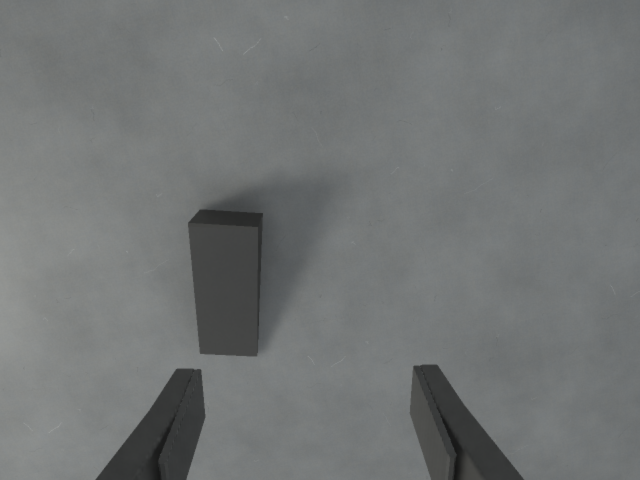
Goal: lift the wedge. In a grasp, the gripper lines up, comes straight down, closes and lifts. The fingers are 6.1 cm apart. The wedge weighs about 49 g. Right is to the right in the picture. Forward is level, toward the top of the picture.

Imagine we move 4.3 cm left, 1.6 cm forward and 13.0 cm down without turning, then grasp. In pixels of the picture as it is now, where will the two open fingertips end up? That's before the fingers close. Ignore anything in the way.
[172, 221] and [284, 221]

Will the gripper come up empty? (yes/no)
no
